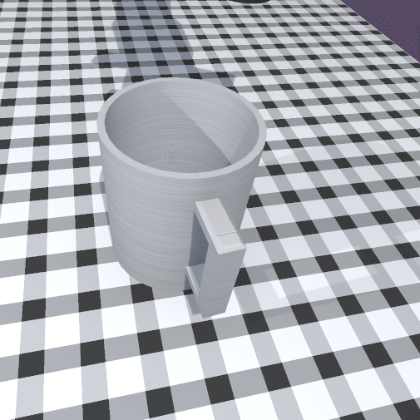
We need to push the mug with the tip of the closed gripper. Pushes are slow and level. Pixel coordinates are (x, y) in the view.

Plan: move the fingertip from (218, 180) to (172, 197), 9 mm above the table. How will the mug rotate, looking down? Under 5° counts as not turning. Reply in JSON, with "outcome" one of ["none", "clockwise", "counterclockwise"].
{"outcome": "counterclockwise"}
